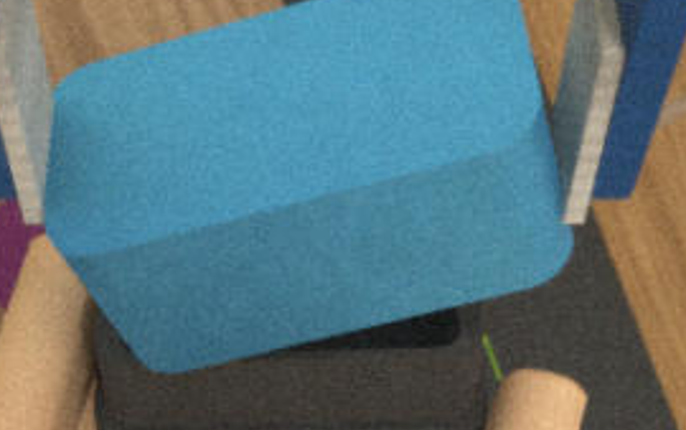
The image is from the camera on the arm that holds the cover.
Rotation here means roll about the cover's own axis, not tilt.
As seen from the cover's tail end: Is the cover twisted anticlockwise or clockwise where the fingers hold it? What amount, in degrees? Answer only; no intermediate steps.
6 degrees anticlockwise
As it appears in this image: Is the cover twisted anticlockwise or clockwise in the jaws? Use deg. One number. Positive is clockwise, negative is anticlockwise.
-6
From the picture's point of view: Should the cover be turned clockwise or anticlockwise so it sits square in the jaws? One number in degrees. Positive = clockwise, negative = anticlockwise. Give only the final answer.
6
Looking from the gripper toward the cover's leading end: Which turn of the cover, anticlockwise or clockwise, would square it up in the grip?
Clockwise
